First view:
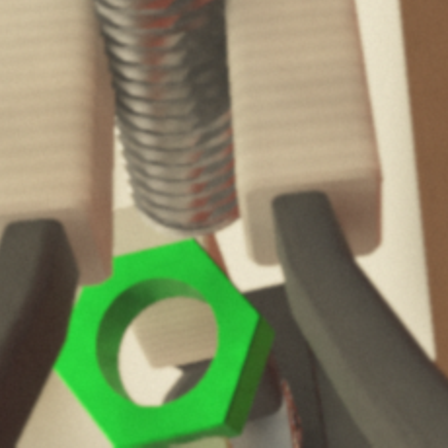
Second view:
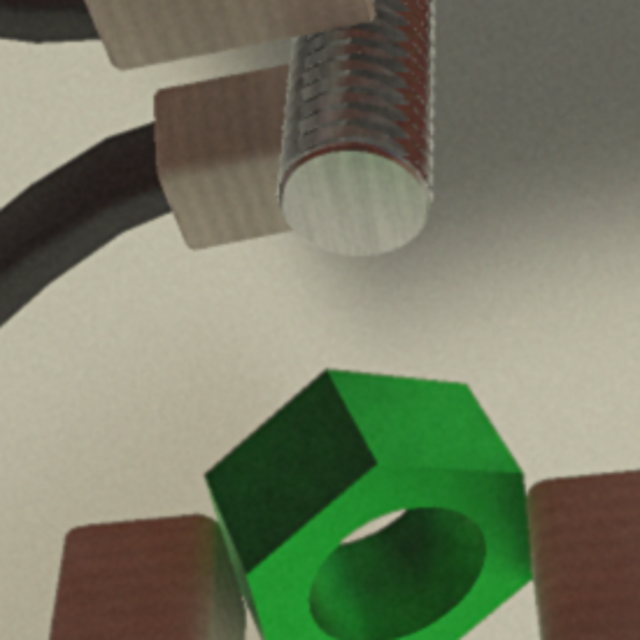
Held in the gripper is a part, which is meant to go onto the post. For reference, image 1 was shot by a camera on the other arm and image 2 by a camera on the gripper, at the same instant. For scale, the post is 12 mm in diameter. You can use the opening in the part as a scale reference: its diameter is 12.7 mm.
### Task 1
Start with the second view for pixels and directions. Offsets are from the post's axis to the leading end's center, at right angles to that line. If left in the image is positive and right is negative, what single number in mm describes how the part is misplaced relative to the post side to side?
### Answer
-0.6 mm
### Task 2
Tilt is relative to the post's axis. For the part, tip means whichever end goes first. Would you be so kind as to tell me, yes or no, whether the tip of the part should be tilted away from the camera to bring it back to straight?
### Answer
No
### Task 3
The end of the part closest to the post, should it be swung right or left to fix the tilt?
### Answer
It should be swung right.
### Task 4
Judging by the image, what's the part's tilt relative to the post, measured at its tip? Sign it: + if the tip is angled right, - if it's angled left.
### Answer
-21.5°
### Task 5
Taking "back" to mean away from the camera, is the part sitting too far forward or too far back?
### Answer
too far back
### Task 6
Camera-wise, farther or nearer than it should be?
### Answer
Farther
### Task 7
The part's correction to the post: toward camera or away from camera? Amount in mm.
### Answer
Toward camera, 6.6 mm.
